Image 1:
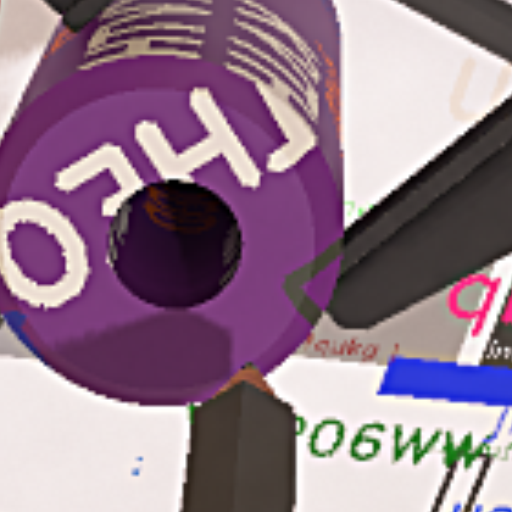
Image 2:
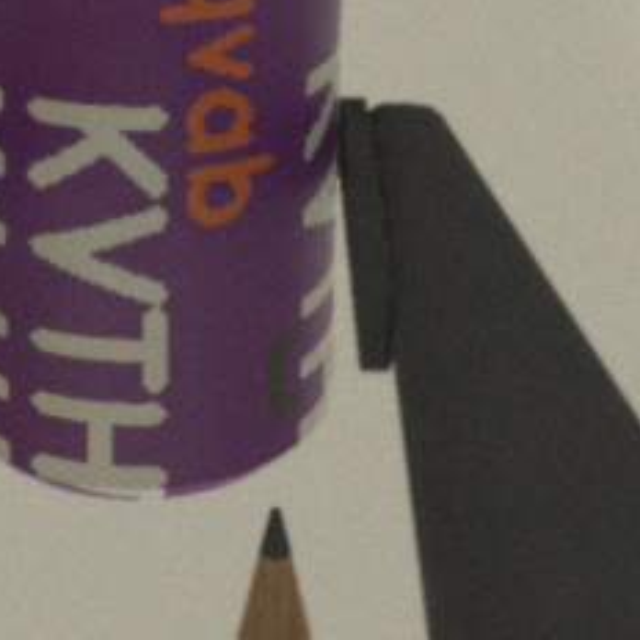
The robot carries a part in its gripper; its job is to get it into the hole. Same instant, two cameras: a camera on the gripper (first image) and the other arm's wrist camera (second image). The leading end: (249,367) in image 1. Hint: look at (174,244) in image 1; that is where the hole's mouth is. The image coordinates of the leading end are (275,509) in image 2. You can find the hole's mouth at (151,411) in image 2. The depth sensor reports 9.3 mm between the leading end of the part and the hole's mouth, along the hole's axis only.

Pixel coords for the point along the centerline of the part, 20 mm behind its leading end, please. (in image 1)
(243,453)
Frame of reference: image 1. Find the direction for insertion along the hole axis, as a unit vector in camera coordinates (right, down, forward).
[0.06, -0.33, 0.94]
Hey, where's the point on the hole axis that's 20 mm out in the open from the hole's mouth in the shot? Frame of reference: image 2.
(151,617)
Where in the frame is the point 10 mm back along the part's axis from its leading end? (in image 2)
(274,611)
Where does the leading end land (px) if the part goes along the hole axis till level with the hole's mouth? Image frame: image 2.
(277,412)
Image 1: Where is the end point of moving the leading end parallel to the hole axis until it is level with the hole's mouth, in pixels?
(253,333)
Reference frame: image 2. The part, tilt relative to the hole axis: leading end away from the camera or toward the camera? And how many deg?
0°
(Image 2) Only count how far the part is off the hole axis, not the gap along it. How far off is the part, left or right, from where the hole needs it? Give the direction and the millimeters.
11 mm right
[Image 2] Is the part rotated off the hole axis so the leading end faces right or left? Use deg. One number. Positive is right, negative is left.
-1
